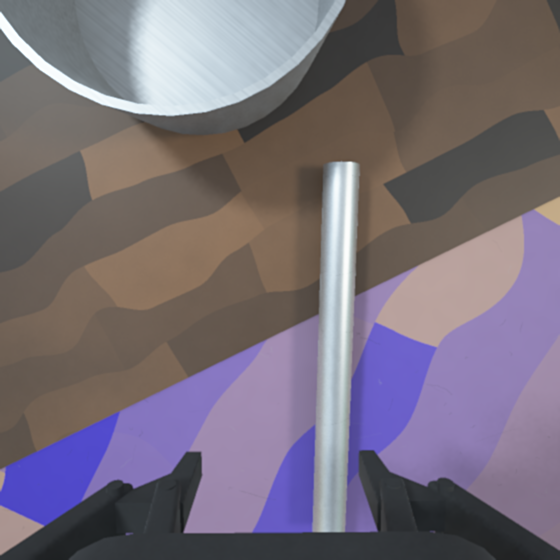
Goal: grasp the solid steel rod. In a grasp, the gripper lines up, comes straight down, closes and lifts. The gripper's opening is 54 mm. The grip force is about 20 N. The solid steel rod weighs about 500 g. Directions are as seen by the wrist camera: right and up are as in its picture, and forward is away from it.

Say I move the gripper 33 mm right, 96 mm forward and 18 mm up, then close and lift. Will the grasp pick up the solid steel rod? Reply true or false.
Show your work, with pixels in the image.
Open fingertips: [290, 357] and [381, 356]
Their height above the table: 3 mm
Way in: clear.
The fingers overlap it by 16 mm from their tips.
Width at the pads: 19 mm
Once gripped, the pads press on it head-on.
Weight: about 500 g
Center of mass: [334, 359], 0 mm horizontally from the middle of where it's gripped
The pads can hold that.
Answer: true

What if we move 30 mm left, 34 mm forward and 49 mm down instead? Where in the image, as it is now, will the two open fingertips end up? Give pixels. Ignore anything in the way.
[146, 542] and [272, 541]

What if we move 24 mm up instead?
[201, 392] and [358, 391]

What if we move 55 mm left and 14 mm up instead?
[41, 422] and [198, 421]

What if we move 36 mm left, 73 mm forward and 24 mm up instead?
[160, 354] and [262, 353]
